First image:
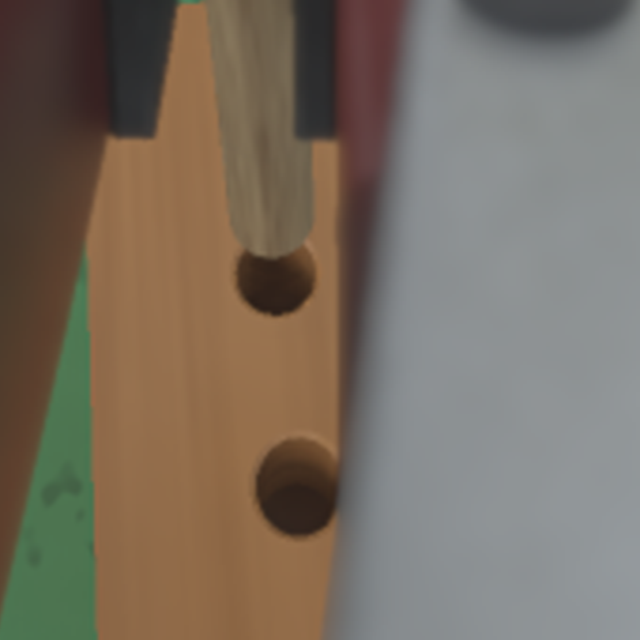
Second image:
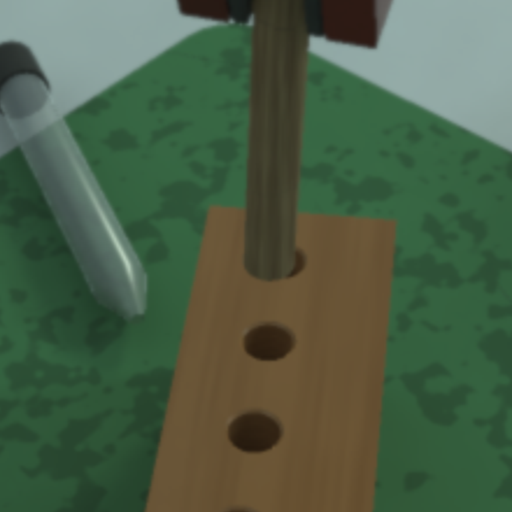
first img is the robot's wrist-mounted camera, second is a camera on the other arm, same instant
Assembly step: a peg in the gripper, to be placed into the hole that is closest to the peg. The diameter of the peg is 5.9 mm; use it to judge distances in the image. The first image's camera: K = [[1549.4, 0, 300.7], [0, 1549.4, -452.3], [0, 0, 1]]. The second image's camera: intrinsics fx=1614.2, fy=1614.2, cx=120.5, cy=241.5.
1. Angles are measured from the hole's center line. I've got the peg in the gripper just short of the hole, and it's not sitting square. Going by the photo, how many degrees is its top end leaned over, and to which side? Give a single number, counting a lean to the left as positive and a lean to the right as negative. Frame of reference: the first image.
2°
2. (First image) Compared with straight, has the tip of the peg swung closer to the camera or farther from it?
closer
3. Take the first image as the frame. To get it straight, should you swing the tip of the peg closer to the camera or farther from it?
farther
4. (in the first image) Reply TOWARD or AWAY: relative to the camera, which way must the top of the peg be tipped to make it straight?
TOWARD
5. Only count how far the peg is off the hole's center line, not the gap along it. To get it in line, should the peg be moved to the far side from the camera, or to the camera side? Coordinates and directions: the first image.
To the far side from the camera, 5.4 mm.
